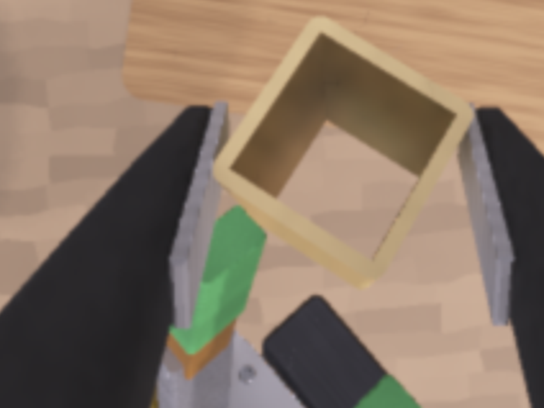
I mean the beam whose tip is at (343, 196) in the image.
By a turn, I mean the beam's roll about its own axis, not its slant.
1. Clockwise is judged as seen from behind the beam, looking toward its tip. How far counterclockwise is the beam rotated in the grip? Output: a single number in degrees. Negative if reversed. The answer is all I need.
-32

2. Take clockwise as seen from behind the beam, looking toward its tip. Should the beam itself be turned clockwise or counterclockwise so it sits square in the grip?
counterclockwise

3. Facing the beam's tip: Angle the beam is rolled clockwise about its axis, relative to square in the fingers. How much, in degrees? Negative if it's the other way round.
-32

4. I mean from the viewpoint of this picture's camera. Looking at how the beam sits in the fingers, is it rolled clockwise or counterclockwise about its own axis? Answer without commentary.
clockwise
